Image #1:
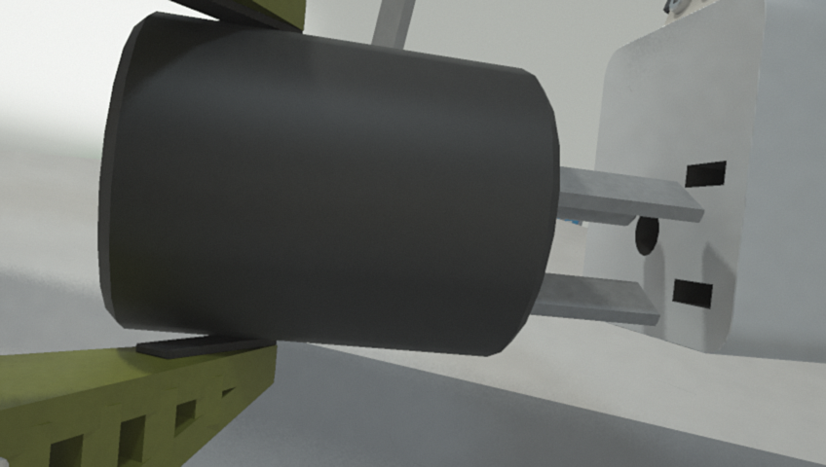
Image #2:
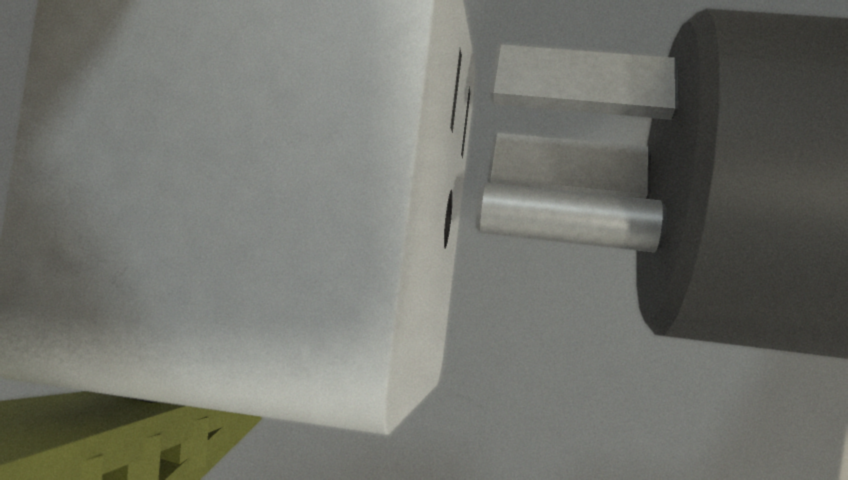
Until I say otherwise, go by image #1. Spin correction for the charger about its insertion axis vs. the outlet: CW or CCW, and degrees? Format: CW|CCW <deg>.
CCW 29
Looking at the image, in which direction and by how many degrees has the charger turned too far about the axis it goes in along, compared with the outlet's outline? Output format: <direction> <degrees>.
clockwise 29
